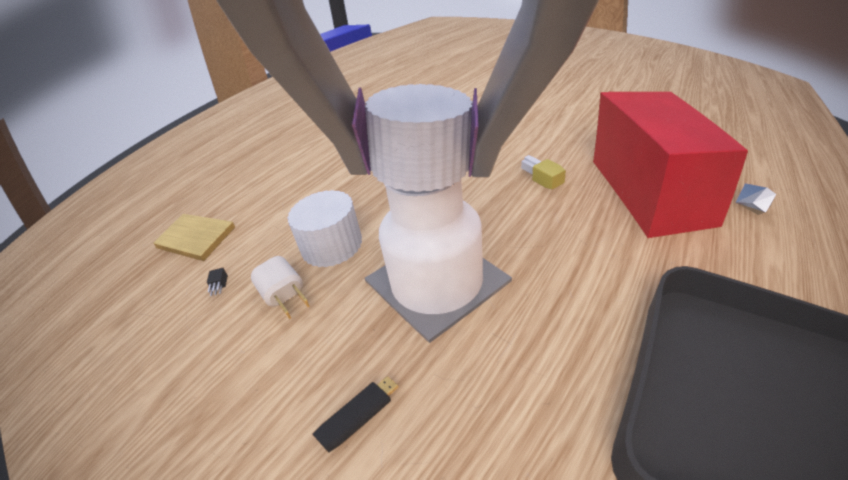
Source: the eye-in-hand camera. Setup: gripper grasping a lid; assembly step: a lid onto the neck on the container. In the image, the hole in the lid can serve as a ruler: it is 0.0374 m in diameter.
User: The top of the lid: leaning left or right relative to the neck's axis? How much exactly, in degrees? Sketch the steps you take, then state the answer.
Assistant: Lower end at (419, 164)
30 mm back along its center line: (418, 101)
If it were straight, that would be at (410, 101)
The difference has a component of 7.9 px right
At about 2.47 px/mm, that's 7.9 / 2.47 = 3.2 mm
Its top leans asin(3.2 / 30) = 6° that way, so its lower end points left
Final answer: Right, 6°
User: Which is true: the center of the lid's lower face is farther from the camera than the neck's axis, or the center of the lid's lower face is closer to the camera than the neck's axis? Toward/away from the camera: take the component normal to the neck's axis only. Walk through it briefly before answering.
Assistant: Lower end at (419, 164), neck at (422, 173)
Gap along the axis ≈ 7.8 mm
Pushed straight on, it lands at (421, 179)
Its miss has a component of 6.0 px closer to the camera
Scale that way ≈ 1.12 px/mm
Offset = 6.0 / 1.12 = 5.4 mm
Final answer: Closer
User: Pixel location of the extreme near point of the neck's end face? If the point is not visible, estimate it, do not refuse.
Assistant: (425, 193)
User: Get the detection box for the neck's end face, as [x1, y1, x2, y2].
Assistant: [385, 155, 458, 193]
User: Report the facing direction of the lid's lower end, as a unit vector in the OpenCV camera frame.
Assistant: [0.01, 0.76, 0.65]
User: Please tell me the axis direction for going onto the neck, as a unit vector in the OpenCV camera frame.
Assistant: [0.12, 0.76, 0.64]
